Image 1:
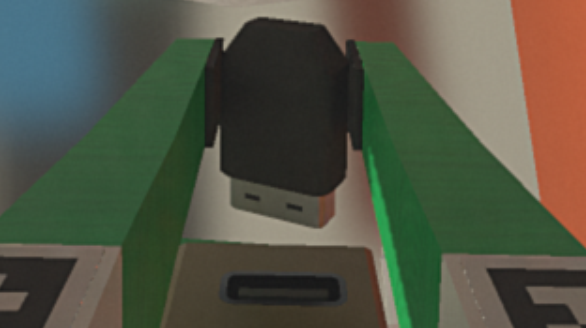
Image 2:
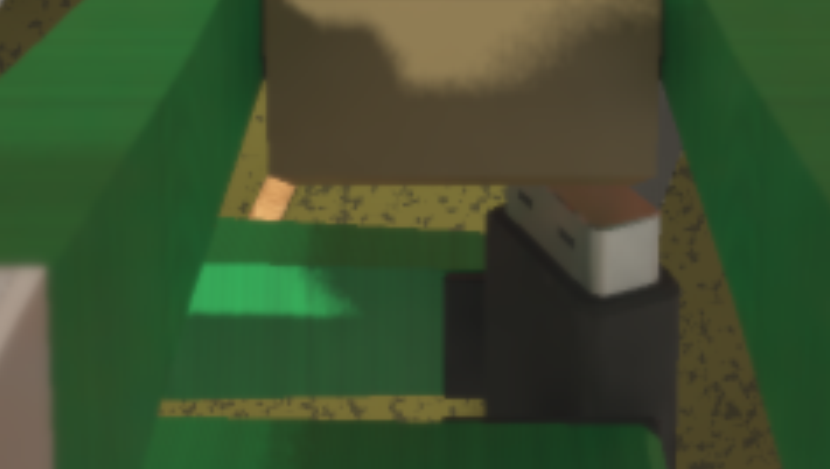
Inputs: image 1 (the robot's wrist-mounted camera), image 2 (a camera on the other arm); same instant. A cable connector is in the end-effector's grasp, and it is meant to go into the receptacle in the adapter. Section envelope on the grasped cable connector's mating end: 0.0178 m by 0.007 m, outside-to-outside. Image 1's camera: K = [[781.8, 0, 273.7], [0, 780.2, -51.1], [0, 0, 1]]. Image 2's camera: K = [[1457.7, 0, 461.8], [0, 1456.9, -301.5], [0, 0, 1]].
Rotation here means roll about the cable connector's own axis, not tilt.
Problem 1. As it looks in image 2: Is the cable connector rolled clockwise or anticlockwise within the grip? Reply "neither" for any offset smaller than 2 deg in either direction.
Anticlockwise
